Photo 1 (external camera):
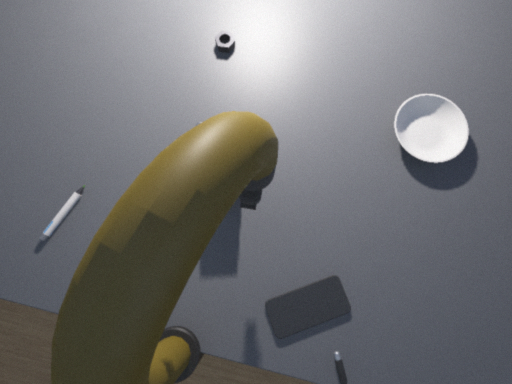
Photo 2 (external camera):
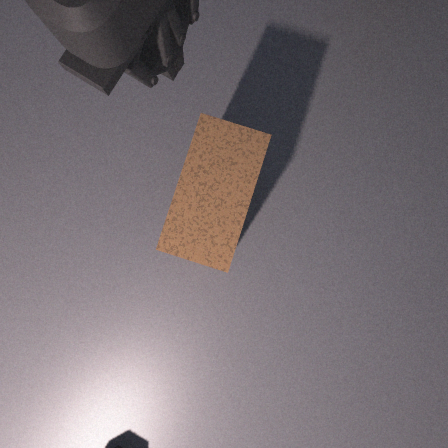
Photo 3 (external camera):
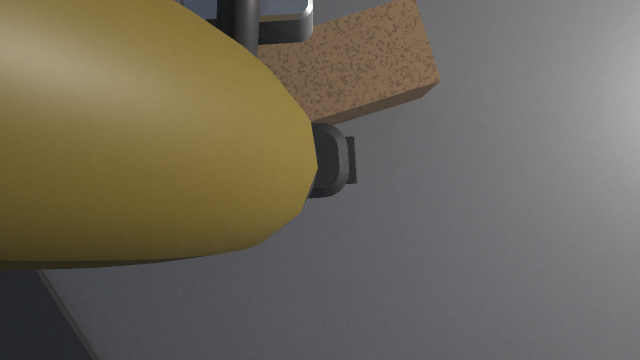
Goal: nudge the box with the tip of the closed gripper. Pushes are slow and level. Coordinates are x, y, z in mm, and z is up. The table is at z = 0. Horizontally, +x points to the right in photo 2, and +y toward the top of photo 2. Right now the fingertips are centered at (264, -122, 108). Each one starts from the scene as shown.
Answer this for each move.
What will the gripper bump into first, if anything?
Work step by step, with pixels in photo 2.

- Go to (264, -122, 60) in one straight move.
Path of the gripper's tip: (170, 67) to (182, 104)
Height above the table: 108 mm to 60 mm
Nothing is in the way.
Answer: Nothing

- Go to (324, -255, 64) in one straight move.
Path of the gripper's tip: (170, 67) to (254, 265)
Height above the table: 108 mm to 64 mm
After 103 mm, a finger hits the box at (237, 215).
Answer: The box
